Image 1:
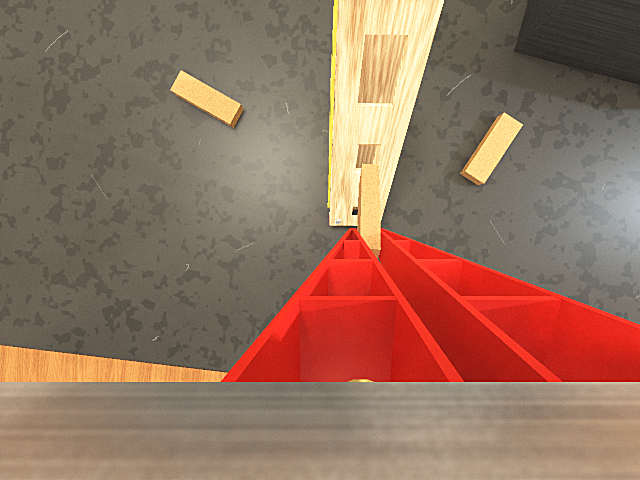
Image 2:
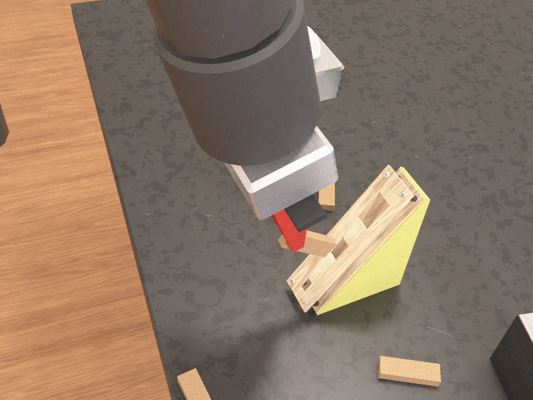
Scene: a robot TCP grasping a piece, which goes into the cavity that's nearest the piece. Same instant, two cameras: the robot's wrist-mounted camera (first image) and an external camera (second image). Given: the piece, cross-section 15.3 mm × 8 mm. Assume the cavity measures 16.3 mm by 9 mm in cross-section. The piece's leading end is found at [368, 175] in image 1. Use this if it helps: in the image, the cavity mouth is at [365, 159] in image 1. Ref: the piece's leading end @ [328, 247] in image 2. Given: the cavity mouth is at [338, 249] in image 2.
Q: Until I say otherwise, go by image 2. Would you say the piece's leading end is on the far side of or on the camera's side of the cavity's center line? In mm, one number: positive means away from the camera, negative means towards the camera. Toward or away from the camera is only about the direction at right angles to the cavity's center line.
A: -1

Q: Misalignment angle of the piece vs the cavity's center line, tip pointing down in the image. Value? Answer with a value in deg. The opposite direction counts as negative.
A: 3.1

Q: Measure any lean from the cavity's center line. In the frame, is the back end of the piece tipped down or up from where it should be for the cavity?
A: up
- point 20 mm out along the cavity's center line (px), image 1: [368, 188]
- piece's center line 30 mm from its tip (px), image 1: [367, 224]
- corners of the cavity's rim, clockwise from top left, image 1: [358, 146], [377, 146], [372, 171], [355, 170]
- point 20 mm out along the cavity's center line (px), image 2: [321, 246]
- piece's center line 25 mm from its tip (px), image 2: [306, 241]
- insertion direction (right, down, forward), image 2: [0.72, 0.16, 0.68]
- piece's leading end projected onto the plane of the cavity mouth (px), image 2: [338, 248]
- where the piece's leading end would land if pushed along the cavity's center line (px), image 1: [366, 158]

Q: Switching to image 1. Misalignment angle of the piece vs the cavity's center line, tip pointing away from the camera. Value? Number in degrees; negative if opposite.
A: 1.4

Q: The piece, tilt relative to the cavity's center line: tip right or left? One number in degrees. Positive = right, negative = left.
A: 3.8

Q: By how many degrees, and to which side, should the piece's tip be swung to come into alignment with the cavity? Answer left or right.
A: 3.8 degrees, left
